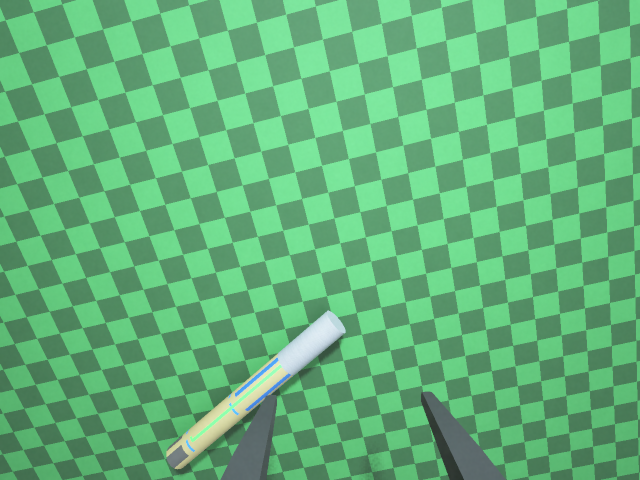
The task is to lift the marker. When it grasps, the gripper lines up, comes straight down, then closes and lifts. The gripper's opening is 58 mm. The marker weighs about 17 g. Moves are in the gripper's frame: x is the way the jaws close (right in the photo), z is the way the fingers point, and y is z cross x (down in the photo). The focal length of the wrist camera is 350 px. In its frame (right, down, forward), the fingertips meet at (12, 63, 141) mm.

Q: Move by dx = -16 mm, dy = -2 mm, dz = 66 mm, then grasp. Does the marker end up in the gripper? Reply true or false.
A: false

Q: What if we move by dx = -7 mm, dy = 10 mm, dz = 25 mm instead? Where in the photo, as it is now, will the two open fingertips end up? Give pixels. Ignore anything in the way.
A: (270, 381) and (391, 378)

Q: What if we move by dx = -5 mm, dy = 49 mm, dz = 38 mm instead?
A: (281, 427) and (388, 425)

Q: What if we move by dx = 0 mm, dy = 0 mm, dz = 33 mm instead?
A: (284, 352) and (401, 350)

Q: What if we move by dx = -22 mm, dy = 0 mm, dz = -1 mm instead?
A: (222, 402) and (367, 399)
